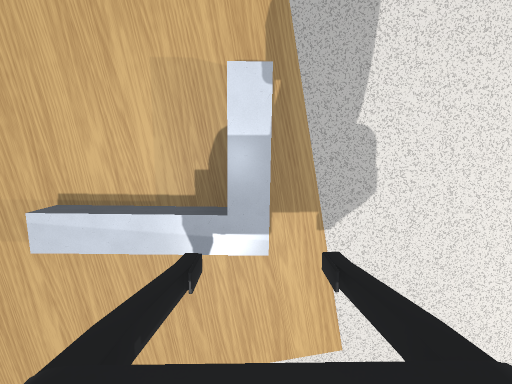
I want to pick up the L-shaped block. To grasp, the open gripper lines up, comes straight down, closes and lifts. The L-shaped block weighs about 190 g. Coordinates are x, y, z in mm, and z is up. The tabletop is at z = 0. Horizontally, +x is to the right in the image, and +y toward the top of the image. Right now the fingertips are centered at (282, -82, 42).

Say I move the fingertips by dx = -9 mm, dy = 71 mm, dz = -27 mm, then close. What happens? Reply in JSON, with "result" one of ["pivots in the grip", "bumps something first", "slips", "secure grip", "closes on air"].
{"result": "secure grip"}

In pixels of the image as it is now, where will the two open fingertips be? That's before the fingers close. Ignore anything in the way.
(194, 150) and (303, 149)

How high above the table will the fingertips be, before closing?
15 mm

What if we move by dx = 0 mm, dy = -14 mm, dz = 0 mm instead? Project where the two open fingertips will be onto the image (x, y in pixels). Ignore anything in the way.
(203, 281) and (320, 280)

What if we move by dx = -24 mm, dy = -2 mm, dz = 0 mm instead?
(165, 264) and (284, 263)

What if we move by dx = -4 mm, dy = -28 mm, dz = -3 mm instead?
(199, 298) and (313, 297)

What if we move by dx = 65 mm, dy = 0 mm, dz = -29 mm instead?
(296, 245) and (396, 244)

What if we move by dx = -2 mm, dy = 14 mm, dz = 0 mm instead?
(198, 240) and (319, 239)

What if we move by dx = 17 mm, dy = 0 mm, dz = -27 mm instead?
(232, 246) and (334, 245)
